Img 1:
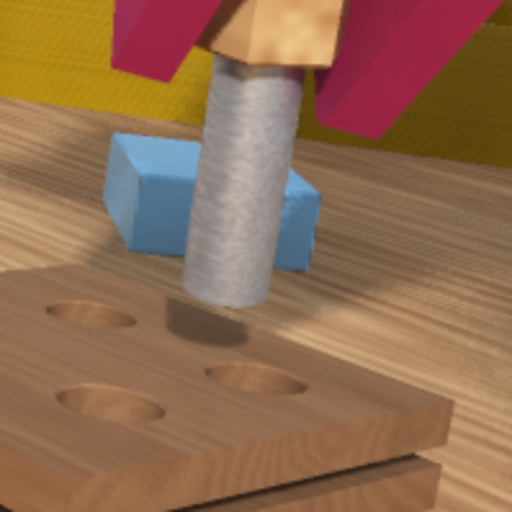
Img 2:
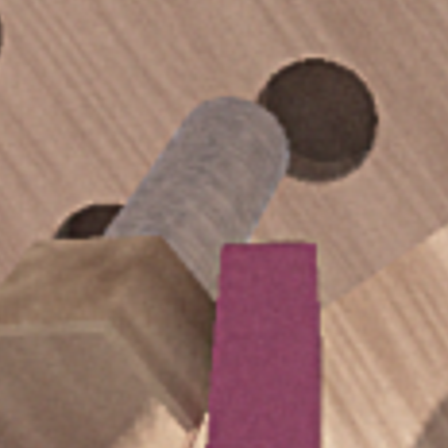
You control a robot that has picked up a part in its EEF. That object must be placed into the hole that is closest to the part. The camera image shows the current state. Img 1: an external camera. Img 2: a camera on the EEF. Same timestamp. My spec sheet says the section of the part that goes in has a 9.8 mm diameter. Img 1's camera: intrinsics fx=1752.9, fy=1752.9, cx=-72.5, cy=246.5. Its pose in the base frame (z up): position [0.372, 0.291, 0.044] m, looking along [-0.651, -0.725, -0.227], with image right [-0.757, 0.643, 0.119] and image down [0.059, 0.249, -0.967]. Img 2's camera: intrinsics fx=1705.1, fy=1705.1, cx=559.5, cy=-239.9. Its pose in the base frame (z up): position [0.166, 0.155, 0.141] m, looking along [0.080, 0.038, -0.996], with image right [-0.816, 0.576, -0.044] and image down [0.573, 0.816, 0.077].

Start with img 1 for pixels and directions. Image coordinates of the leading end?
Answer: (224, 288)
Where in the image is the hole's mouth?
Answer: (255, 377)
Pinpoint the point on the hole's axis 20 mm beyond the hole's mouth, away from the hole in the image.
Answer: (284, 206)
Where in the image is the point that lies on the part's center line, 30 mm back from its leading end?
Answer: (265, 29)
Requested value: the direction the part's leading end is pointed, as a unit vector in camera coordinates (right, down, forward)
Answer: [-0.08, 0.92, 0.39]
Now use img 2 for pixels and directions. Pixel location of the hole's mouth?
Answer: (315, 119)
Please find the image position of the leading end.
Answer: (232, 149)
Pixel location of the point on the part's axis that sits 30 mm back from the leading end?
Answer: (110, 350)
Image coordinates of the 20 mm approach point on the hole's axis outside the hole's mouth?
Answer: (268, 191)
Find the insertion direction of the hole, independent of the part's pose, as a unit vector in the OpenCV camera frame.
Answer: [0.04, -0.08, 1.00]
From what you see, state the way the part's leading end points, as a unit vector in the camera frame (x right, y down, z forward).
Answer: [0.10, -0.24, 0.97]
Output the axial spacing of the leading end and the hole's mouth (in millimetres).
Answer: 10 mm
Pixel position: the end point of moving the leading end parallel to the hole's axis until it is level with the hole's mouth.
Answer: (258, 116)
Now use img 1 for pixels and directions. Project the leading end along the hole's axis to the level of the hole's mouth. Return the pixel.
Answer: (210, 373)
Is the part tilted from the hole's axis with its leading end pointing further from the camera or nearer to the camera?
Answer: further
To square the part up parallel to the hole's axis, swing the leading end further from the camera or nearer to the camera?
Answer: nearer
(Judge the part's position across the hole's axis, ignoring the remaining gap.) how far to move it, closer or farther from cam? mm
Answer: farther, 1 mm
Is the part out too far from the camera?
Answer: No
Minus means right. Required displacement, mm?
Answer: -5 mm
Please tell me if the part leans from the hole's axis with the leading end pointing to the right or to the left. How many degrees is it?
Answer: 0°
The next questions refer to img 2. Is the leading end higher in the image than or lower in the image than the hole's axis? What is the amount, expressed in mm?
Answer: 0 mm
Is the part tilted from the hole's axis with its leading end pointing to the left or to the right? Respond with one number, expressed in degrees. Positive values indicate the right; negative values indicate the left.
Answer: 3
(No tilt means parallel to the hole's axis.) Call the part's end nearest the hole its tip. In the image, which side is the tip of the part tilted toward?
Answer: Right
